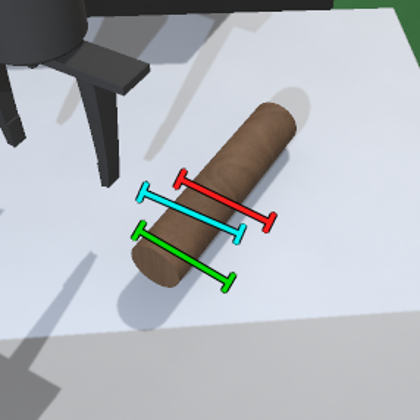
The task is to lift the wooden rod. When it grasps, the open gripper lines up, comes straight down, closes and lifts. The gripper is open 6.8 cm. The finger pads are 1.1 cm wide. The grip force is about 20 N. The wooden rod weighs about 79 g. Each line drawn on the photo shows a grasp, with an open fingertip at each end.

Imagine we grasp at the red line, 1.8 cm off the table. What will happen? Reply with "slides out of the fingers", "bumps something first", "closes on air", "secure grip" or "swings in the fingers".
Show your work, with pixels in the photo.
Open fingertips: [180, 179] and [269, 222]
Way in: clear.
The fingers overlap it by 1.5 cm from their tips.
Width at the pads: 3.4 cm
Once gripped, the pads press on it about 5° from head-on.
Weight: about 79 g
Center of mass: [221, 187], 1.0 cm horizontally from the middle of where it's gripped
The pads can hold that.
Answer: secure grip
